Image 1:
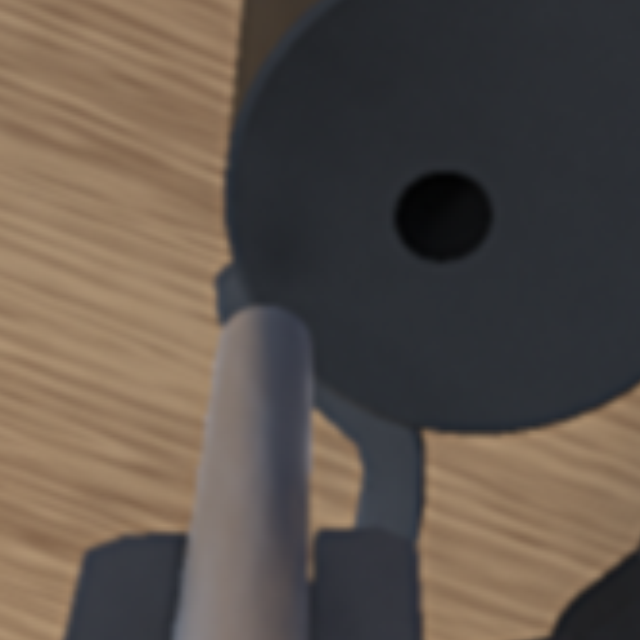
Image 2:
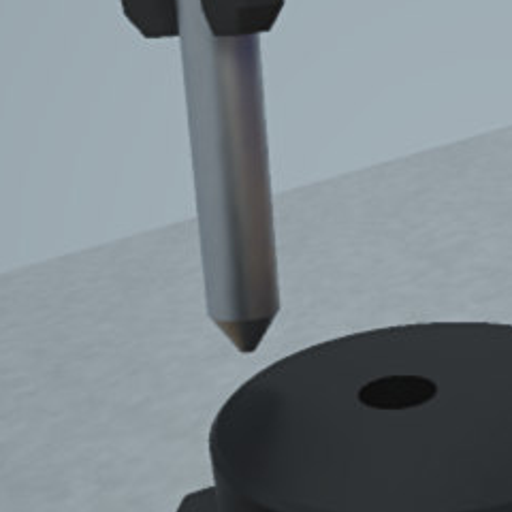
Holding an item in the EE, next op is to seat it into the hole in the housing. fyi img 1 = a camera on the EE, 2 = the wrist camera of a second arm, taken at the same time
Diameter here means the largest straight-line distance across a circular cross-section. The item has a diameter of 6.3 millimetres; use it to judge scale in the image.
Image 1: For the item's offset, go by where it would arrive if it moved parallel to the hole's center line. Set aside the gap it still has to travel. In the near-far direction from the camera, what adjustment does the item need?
Move it nearer the camera.
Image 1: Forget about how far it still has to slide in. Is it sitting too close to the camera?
No
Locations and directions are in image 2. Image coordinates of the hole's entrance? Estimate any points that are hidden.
(397, 391)
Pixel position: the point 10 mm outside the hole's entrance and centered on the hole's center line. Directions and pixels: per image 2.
(389, 283)
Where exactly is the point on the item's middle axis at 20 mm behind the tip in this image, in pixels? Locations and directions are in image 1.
(256, 464)
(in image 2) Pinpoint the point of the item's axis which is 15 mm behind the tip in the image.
(233, 184)
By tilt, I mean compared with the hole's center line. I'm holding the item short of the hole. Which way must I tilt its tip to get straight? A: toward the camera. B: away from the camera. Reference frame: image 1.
A
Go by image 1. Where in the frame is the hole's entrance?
(443, 216)
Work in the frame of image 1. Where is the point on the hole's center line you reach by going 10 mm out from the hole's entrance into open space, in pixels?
(457, 276)
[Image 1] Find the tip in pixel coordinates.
(266, 327)
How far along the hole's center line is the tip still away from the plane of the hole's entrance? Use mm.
3 mm
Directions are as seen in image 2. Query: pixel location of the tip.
(247, 350)
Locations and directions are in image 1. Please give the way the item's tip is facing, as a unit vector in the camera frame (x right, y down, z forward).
[-0.03, -0.29, 0.96]
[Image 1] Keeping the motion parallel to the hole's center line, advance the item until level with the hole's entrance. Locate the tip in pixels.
(267, 308)
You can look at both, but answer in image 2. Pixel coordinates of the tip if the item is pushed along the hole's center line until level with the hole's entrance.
(251, 381)
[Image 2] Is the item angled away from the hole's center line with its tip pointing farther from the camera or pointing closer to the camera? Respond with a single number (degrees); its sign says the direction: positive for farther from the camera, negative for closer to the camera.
-3
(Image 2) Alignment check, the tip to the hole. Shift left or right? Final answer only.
right
